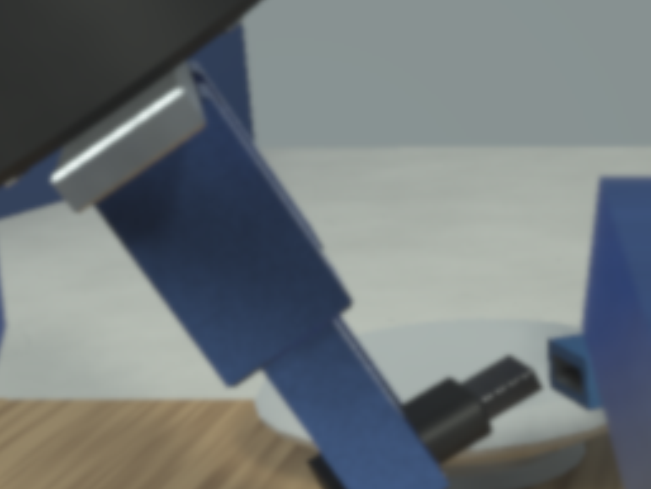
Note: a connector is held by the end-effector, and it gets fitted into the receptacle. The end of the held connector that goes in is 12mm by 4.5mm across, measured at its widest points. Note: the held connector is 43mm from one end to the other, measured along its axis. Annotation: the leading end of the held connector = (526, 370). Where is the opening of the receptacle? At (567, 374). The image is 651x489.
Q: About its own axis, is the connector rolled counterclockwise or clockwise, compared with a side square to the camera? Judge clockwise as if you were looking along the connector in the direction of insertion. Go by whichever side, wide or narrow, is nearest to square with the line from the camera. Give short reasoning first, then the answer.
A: Across its leading end, its midline runs from (521, 360) to (531, 380)
Square to the camera, that would run from (520, 360) to (533, 381)
So it's rolled about 24° clockwise
Final answer: clockwise
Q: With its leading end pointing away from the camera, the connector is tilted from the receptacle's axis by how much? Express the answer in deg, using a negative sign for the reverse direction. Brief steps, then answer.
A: If it were straight, the connector would be seen about 69° from end-on
It's seen about 77° from end-on
Its rear end leans 77 - 69 = 8° away from the camera, so its leading end points towards the camera
Final answer: -8
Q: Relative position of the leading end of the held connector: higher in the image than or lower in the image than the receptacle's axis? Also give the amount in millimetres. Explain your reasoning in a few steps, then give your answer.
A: Leading end at (526, 370), receptacle at (567, 374)
Gap along the axis ≈ 7.1 mm
Pushed straight in, it lands at (562, 364)
Its miss has a component of 10.0 px up in the image
Scale that way ≈ 5.43 px/mm
Offset = 10.0 / 5.43 = 1.8 mm
Final answer: 1.8 mm higher
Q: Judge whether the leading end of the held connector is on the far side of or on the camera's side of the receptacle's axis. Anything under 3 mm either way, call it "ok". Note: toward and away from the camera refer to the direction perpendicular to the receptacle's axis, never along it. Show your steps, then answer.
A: Leading end at (526, 370), receptacle at (567, 374)
Gap along the axis ≈ 7.1 mm
Pushed straight in, it lands at (562, 364)
Its miss has a component of 3.4 px away from the camera
Scale that way ≈ 2.12 px/mm
Offset = 3.4 / 2.12 = 1.6 mm
Final answer: ok
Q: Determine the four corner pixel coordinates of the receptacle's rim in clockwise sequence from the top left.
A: (552, 352), (581, 368), (583, 396), (553, 379)
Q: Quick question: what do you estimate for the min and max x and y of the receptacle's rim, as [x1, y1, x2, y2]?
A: [552, 352, 583, 396]
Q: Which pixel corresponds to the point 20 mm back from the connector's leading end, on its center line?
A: (434, 425)
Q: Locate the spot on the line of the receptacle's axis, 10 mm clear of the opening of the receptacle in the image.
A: (517, 382)
